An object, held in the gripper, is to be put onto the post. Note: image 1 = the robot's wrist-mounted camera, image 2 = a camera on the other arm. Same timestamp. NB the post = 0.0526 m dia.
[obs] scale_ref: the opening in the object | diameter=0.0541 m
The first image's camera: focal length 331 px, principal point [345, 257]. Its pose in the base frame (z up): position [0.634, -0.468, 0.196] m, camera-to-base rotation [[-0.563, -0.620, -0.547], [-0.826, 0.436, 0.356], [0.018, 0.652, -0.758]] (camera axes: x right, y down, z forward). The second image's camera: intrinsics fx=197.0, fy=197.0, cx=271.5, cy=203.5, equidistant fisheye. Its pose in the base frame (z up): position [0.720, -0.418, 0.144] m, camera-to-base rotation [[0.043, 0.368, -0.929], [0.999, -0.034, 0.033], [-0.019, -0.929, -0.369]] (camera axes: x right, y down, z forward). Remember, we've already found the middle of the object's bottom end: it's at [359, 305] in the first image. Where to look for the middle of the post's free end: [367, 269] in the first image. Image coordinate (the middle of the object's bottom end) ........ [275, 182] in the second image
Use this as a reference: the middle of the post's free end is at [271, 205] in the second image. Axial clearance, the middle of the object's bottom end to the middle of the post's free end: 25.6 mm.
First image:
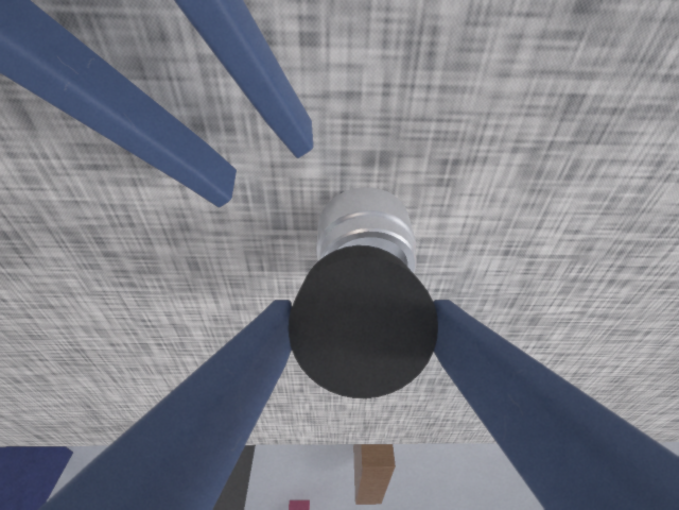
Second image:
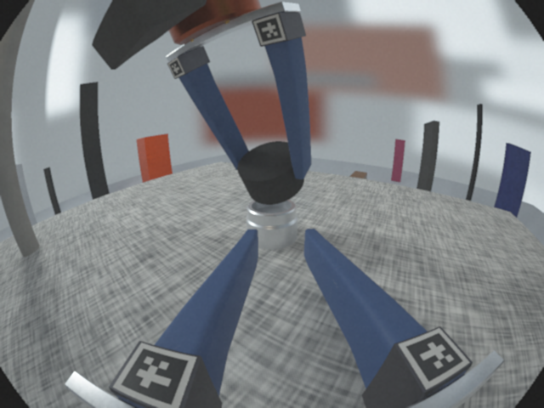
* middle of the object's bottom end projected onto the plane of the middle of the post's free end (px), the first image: [357, 269]
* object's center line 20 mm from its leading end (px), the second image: [270, 167]
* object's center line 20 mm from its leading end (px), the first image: [361, 320]
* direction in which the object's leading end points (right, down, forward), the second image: [0.27, 0.64, 0.72]
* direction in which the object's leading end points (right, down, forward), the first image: [0.00, -0.18, 0.98]
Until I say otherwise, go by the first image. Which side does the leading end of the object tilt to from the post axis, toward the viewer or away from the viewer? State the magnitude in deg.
30° away
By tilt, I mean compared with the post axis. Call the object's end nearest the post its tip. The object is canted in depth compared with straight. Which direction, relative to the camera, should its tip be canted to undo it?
Toward the camera
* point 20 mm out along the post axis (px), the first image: [370, 296]
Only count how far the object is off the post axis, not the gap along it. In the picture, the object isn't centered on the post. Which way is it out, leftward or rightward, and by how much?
Leftward, 5.6 mm
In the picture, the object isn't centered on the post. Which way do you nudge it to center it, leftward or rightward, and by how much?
Rightward, 5.6 mm
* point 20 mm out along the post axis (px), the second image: [271, 187]
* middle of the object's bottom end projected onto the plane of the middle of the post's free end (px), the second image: [276, 206]
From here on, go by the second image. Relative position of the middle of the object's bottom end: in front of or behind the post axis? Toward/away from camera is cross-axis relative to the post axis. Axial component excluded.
in front
